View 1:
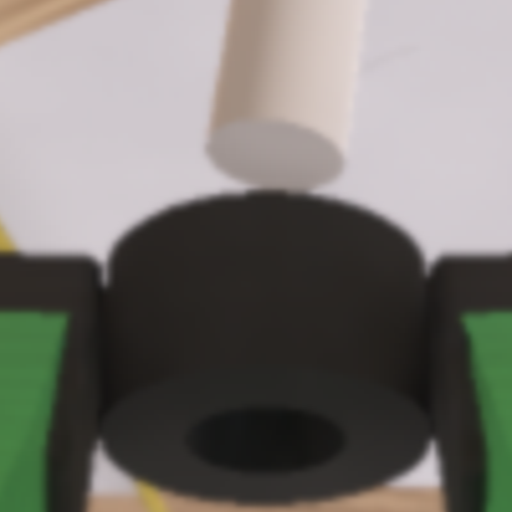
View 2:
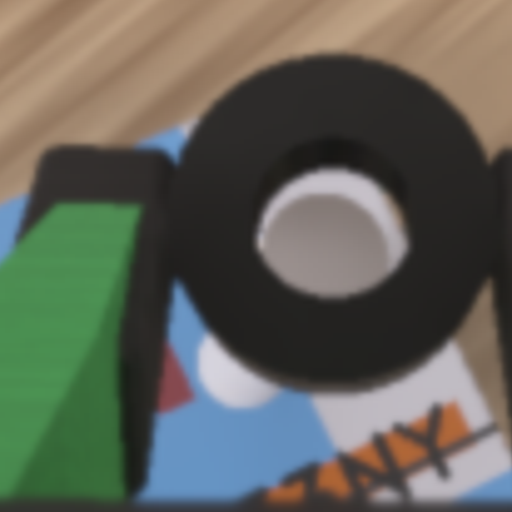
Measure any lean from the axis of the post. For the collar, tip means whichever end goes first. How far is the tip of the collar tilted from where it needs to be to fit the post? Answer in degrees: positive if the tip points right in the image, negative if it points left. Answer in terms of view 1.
-7°
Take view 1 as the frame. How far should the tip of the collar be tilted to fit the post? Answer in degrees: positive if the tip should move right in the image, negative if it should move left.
+7°
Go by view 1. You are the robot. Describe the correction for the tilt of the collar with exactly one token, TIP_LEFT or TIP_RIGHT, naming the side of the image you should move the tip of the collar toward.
TIP_RIGHT
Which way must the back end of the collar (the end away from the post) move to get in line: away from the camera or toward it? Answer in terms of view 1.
Away from the camera
